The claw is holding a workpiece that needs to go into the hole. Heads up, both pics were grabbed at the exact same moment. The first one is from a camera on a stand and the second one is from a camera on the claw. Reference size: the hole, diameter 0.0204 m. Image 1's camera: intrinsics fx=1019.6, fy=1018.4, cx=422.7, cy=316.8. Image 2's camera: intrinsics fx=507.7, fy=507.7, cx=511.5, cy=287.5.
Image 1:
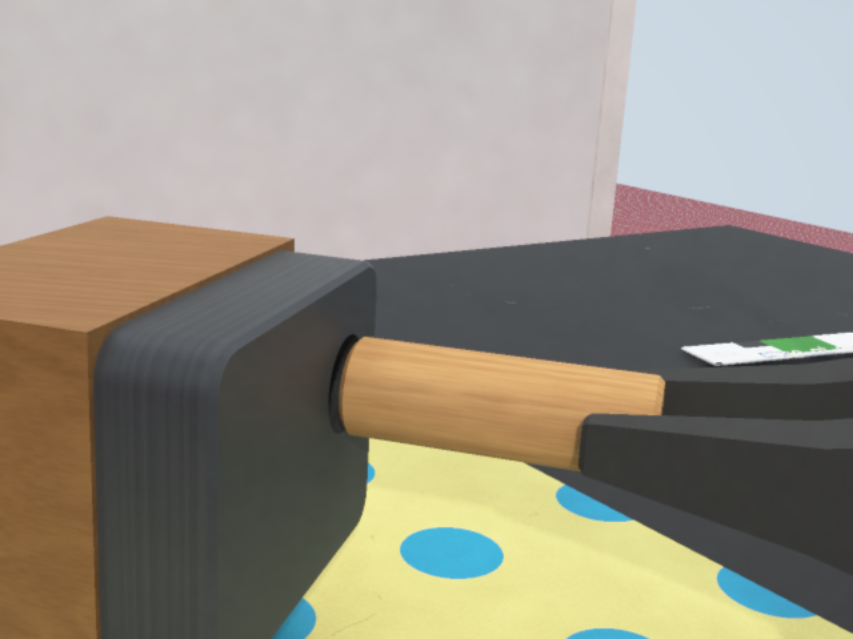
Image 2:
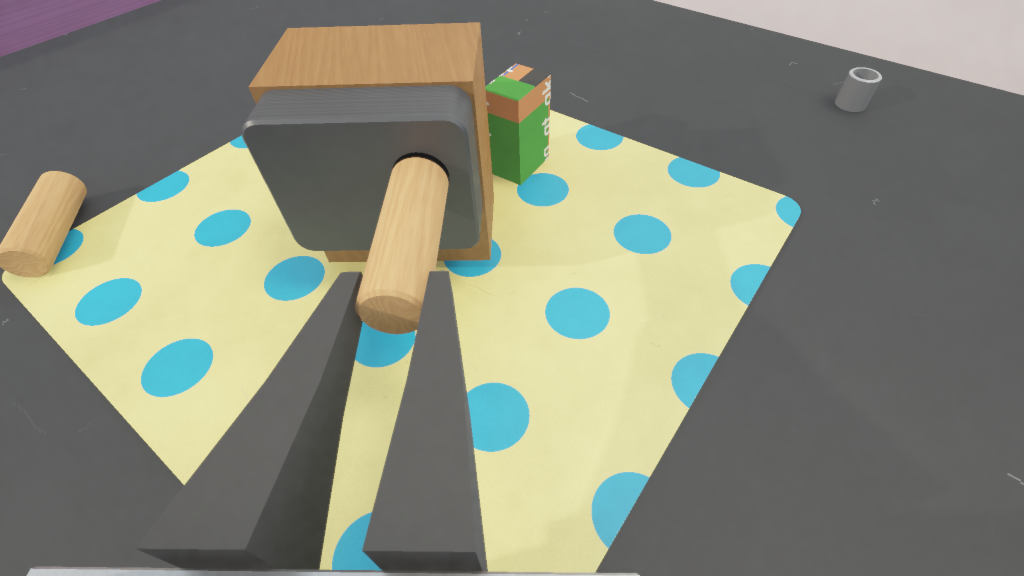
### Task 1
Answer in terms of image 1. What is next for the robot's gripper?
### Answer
It's lined up and straight, so push it straight in.
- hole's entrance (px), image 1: (346, 383)
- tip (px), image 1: (354, 385)
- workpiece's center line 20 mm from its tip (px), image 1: (449, 399)
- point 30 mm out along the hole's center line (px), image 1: (491, 406)
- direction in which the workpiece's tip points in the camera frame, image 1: [-0.96, -0.12, 0.25]
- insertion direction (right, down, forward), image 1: [-0.96, -0.13, 0.25]
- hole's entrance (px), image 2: (421, 176)
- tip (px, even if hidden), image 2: (420, 179)
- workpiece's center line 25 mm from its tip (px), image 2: (409, 227)
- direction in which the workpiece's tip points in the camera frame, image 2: [0.02, -0.76, 0.65]
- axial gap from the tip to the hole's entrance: 1.7 mm
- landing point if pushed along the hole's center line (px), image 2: (420, 176)
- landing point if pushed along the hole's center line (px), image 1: (346, 384)
